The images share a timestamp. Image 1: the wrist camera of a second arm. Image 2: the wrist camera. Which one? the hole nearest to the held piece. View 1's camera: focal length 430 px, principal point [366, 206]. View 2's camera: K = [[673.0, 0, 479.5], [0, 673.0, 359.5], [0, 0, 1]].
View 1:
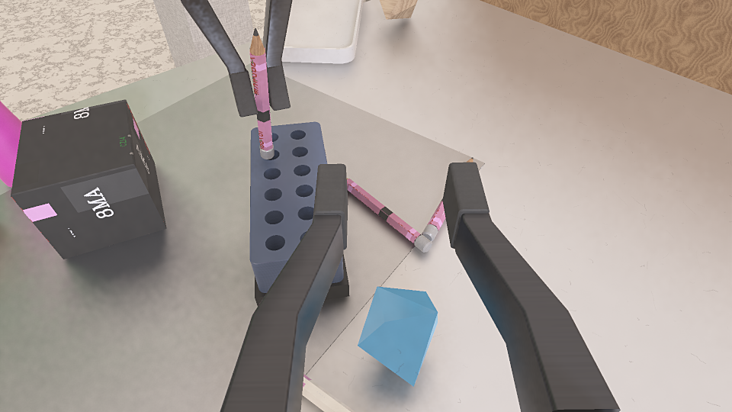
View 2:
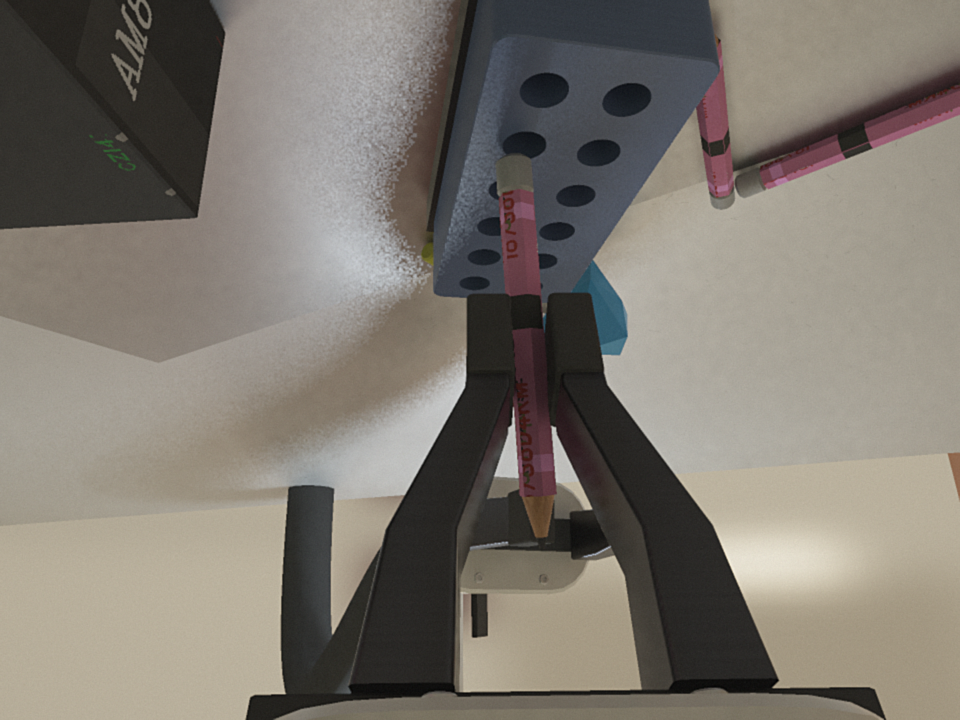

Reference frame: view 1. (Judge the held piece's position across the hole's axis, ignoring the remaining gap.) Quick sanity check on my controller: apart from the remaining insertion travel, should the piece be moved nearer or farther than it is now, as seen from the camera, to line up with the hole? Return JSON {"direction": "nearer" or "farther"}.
{"direction": "farther"}
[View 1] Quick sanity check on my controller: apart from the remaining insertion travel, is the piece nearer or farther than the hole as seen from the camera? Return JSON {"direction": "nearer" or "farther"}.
{"direction": "nearer"}
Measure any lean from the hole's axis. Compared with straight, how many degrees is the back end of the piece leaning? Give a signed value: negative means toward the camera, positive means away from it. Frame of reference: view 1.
-12°
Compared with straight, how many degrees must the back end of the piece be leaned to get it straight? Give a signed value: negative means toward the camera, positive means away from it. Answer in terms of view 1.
+12°
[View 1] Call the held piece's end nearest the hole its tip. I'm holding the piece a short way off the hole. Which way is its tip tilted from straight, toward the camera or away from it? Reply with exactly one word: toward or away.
away
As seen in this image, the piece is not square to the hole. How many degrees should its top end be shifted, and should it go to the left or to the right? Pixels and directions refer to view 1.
4 degrees, to the left
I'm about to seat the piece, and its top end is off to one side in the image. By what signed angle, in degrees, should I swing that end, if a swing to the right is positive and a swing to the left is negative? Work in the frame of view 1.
-4°
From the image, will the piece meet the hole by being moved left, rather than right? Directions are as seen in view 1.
No
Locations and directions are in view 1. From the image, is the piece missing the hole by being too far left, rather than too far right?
Yes
